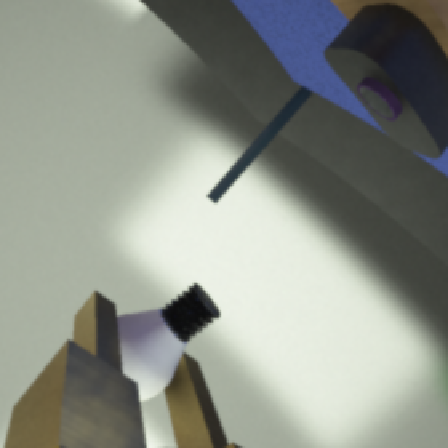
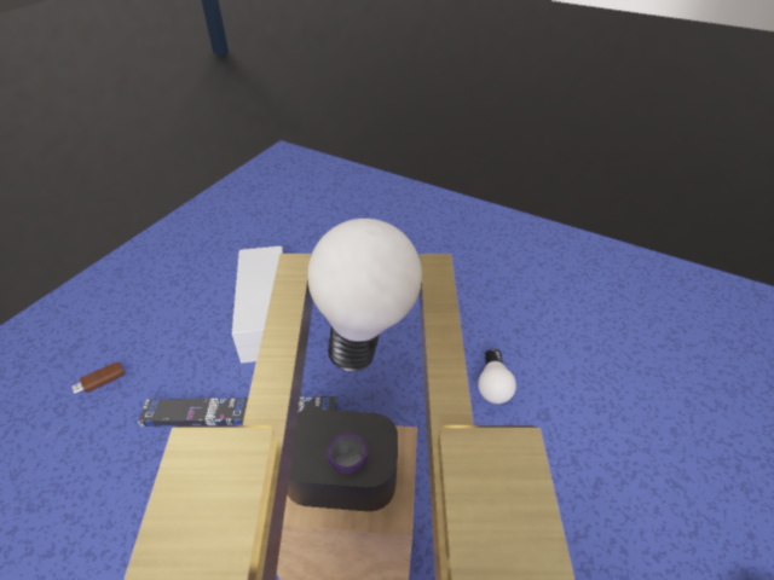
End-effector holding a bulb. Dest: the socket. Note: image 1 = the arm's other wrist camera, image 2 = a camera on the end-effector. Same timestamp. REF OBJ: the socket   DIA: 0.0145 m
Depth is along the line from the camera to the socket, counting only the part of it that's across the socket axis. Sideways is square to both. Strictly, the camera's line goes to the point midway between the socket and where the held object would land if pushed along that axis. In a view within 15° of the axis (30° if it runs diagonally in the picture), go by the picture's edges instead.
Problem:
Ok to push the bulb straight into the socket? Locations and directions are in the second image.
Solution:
Not yet. Tilt the bulb's rear end 9° left, pivoting on its leading end. Shift the bulb 4 mm left and 18 mm to the far side. Then slide it straight in.

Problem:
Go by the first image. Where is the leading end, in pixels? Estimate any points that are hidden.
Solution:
[208, 298]

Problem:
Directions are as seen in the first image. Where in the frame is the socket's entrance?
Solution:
[376, 102]

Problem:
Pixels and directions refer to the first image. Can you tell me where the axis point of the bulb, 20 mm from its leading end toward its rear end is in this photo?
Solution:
[158, 337]

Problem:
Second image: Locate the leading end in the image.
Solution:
[351, 354]

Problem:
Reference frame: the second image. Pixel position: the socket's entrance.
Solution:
[347, 450]

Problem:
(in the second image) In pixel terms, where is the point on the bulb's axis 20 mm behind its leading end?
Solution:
[359, 306]

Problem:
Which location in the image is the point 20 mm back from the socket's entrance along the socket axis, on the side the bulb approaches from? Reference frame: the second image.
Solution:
[344, 425]

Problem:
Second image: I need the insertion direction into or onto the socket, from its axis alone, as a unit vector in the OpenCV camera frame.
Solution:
[0.00, 0.73, 0.69]

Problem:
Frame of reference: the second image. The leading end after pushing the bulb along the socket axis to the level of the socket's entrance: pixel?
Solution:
[361, 489]

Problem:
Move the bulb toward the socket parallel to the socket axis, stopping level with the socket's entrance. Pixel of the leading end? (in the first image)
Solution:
[392, 91]
